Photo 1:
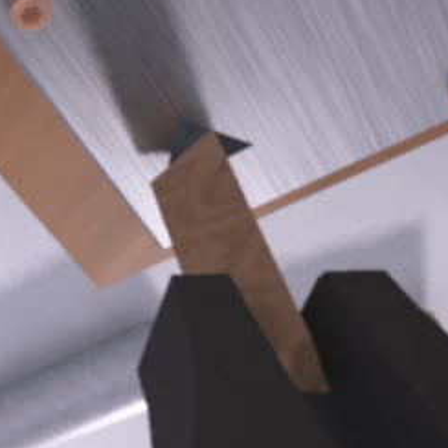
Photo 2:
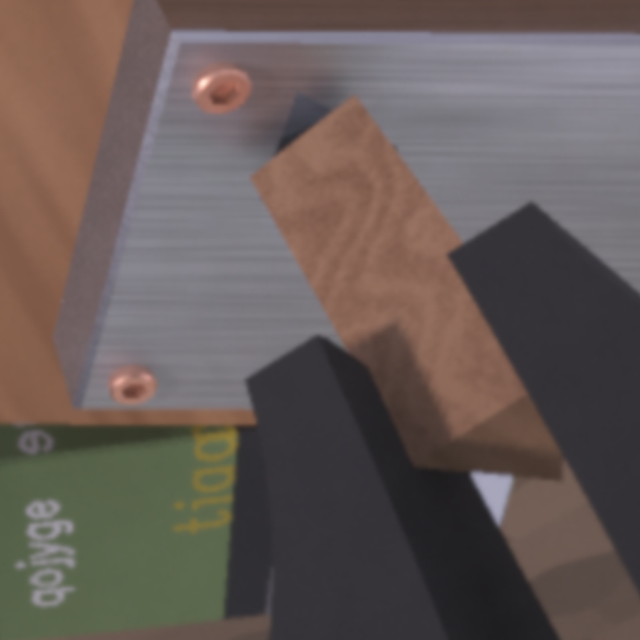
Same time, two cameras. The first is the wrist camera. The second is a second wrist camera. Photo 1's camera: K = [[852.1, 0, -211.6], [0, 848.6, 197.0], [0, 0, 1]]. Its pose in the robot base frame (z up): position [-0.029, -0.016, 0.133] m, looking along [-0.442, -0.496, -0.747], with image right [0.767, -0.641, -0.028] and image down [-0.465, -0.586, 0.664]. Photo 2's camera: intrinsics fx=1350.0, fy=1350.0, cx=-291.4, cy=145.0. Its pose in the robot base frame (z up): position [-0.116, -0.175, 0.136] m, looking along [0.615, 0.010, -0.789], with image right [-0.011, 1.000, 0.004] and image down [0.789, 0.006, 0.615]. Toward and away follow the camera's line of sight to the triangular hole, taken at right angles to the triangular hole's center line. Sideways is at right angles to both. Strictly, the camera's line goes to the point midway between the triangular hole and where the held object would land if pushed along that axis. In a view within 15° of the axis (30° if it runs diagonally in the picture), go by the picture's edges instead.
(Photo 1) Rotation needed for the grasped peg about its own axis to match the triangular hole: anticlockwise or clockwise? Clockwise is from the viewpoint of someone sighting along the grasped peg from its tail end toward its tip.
anticlockwise
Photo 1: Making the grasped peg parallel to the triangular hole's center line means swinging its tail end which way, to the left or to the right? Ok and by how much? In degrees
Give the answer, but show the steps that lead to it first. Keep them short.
Tip at (198, 165)
30 mm back along its center line: (267, 327)
If it were straight, that would be at (280, 322)
The difference has a component of 13.9 px to the left
At about 9.05 px/mm, that's 13.9 / 9.05 = 1.5 mm
Its tail end leans asin(1.5 / 30) = 3° that way, so its tip points to the right
So: 3 degrees right
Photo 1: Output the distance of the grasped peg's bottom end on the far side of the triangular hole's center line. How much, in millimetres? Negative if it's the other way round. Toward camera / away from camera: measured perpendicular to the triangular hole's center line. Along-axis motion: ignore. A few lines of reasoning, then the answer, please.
Photo 1: tip at (198, 165), triangular hole at (198, 150)
Photo 2: tip at (323, 155), triangular hole at (318, 148)
Let g be the gap along the axis, d the offset away from photo 1's camera, and s the offset to the right in photo 1
s ≈ -0.9 mm
In photo 1 it looks 2.0 mm out along the axis: 0.7 g + 0.72 d = 2.0
In photo 2 it looks 0.8 mm out along the axis: 0.7 g - 0.47 d + 0.54 s = 0.8
Solving: g = 2.2 mm, d = 0.6 mm
So: 0.6
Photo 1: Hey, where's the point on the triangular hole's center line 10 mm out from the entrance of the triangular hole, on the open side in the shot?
(221, 195)
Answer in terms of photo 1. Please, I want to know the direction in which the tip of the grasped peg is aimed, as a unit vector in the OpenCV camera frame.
[0.07, -0.69, 0.72]
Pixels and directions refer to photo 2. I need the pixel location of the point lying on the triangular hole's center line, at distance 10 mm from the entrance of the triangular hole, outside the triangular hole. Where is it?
(357, 214)
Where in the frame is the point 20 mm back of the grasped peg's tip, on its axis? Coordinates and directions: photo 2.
(413, 292)
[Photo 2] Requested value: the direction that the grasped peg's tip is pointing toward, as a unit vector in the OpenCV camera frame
[-0.01, -0.57, 0.82]
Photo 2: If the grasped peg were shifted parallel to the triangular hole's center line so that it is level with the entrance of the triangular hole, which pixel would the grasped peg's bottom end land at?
(315, 140)
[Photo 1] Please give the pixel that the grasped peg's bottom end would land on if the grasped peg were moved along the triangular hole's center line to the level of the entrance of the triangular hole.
(193, 156)
